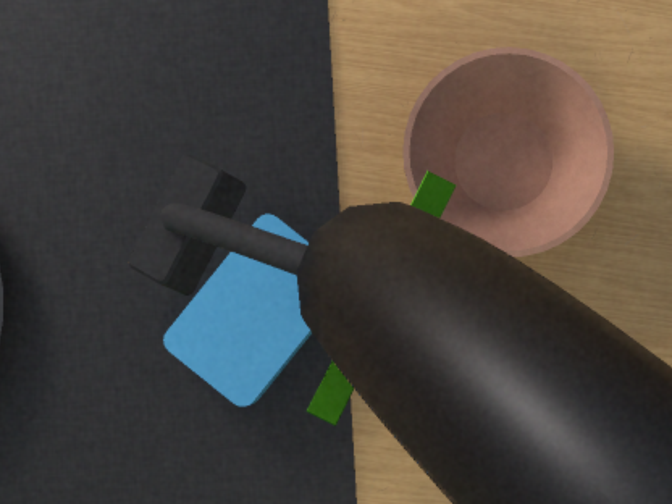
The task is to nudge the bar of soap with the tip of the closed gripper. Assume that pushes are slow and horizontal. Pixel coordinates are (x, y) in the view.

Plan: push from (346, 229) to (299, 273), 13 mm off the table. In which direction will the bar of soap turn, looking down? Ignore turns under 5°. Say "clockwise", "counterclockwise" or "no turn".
no turn
